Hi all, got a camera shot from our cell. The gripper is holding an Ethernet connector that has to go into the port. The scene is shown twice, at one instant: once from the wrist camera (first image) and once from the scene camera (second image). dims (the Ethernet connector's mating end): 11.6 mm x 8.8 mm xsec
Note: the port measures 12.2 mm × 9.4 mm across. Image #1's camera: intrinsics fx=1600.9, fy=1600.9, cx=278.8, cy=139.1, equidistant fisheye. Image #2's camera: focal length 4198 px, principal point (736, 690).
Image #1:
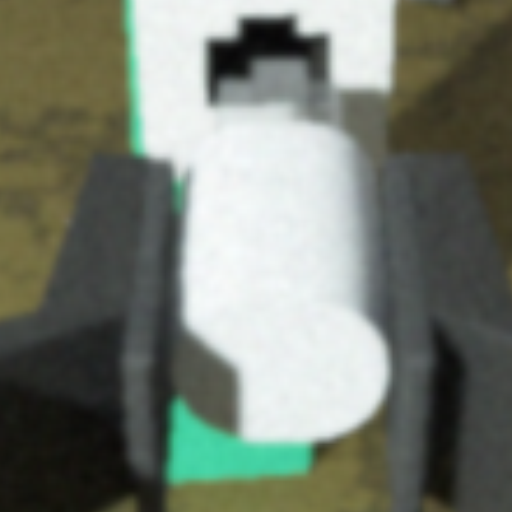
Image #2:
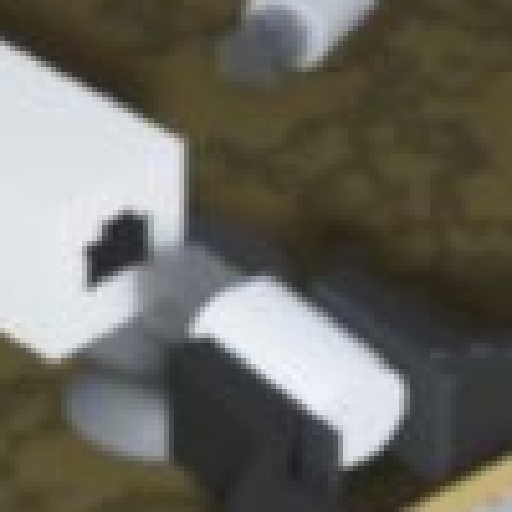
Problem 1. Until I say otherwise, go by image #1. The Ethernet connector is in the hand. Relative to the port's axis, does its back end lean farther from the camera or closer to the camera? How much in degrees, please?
farther, 0.2 degrees

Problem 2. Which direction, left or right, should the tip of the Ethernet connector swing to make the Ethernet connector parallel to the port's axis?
left

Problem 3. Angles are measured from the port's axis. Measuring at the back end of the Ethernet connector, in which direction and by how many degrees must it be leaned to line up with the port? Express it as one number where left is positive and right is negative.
-6.6°

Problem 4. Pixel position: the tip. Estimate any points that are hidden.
(279, 110)

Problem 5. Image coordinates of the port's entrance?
(267, 69)

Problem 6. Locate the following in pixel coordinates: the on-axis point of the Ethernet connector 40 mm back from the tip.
(279, 367)

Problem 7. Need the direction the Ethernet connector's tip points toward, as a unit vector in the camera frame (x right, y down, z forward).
[0.00, -0.50, 0.86]

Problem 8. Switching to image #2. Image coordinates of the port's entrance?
(117, 251)

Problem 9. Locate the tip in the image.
(164, 276)

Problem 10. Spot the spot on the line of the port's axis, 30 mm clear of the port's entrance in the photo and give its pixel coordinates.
(275, 340)

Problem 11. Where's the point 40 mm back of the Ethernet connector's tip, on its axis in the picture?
(354, 418)

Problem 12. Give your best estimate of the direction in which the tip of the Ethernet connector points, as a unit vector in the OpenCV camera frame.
[-0.70, -0.52, 0.49]

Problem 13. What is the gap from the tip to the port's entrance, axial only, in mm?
8.9 mm

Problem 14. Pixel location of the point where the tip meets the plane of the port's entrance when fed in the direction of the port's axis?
(118, 250)

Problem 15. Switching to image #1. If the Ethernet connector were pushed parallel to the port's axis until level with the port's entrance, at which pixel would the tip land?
(269, 69)
